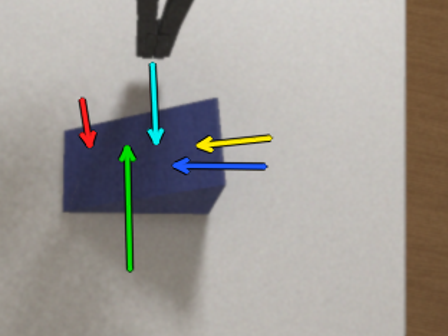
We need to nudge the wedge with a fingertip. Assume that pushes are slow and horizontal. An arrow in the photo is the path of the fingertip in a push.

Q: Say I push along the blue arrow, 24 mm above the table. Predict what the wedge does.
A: It slides, and turns clockwise by about 5° (seen from above).
